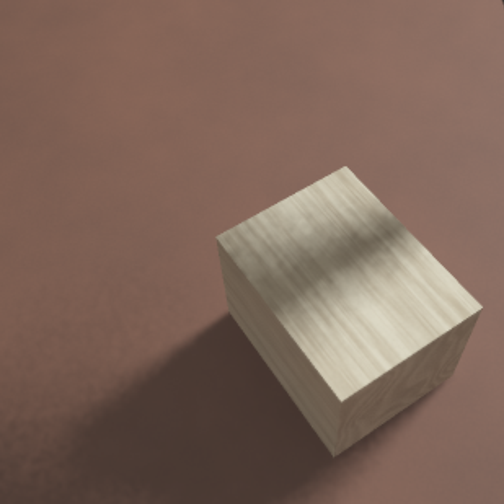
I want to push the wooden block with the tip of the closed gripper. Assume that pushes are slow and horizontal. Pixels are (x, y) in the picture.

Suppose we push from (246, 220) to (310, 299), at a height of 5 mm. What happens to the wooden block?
It slides along with almost no turn.

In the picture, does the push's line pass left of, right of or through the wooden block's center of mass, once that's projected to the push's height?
Through it

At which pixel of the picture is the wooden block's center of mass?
(339, 309)
